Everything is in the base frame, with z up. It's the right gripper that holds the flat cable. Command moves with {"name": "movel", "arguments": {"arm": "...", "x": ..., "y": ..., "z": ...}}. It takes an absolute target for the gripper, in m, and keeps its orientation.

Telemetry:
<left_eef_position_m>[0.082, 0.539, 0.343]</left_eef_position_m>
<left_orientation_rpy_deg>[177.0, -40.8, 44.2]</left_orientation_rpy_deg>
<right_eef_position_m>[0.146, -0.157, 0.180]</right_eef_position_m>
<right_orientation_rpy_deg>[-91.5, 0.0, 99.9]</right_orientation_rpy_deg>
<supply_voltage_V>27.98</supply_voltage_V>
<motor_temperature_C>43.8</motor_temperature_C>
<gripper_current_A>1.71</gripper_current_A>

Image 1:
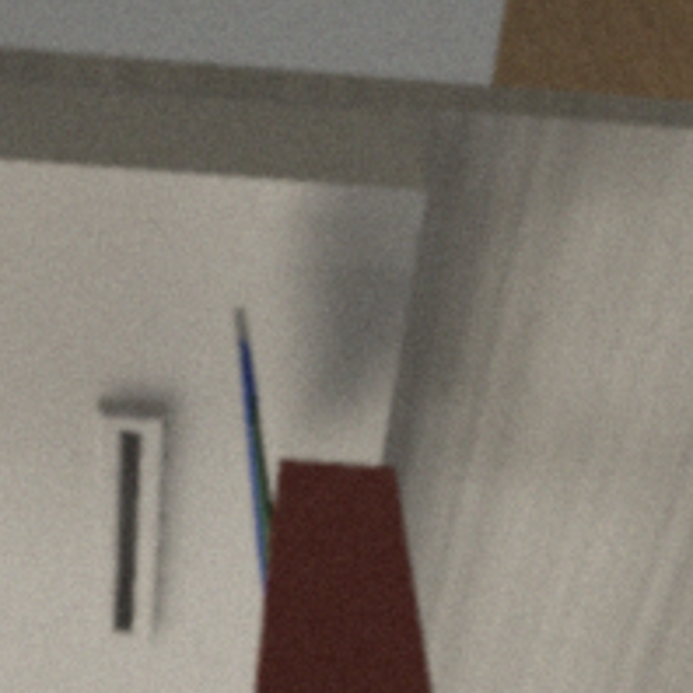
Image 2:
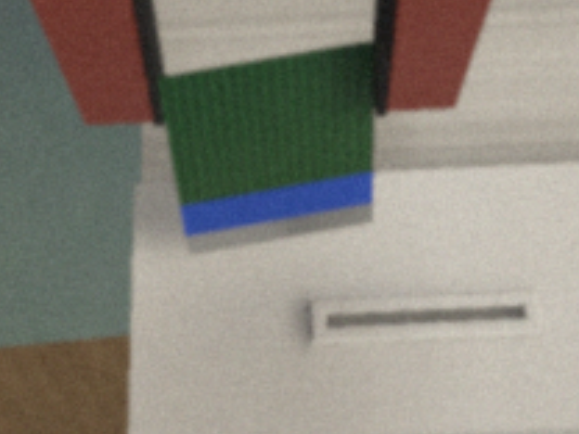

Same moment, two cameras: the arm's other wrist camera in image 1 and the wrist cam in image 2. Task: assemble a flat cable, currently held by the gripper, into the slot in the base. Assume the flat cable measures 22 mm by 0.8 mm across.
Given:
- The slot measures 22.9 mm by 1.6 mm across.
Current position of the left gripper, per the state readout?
[0.082, 0.539, 0.343]
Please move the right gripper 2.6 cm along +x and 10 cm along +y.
{"name": "movel", "arguments": {"arm": "right", "x": 0.172, "y": -0.057, "z": 0.180}}
